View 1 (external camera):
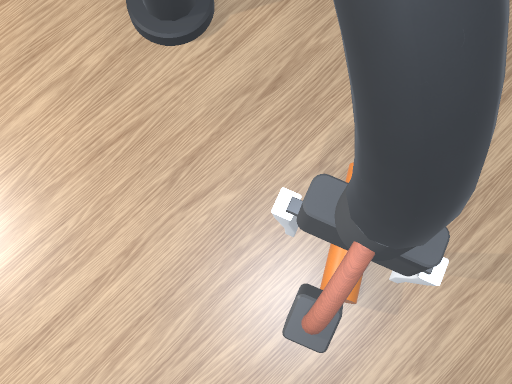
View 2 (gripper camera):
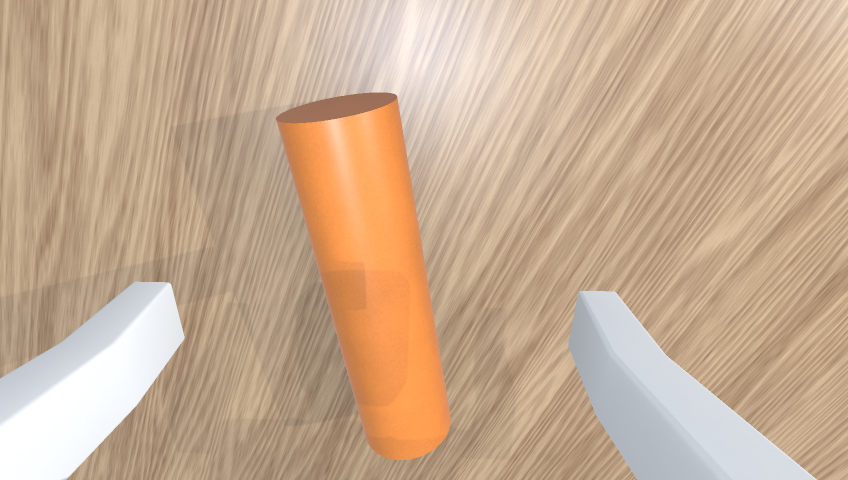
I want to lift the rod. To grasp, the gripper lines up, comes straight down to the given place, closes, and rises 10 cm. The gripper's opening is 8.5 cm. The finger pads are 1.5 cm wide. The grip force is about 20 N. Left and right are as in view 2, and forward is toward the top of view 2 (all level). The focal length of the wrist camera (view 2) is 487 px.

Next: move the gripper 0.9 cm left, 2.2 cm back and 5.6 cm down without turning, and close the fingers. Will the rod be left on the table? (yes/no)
no

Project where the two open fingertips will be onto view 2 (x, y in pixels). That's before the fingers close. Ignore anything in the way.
(243, 270) and (494, 275)

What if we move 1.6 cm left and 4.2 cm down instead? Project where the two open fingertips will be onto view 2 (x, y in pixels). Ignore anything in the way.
(190, 227) and (480, 233)

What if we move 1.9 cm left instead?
(89, 311) and (483, 319)

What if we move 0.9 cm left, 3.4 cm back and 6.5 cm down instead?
(257, 284) and (489, 289)

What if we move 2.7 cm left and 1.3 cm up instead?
(5, 352) and (450, 361)

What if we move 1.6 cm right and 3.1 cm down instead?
(288, 246) and (602, 252)

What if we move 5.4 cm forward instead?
(103, 39) and (618, 49)

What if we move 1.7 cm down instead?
(210, 271) and (554, 278)
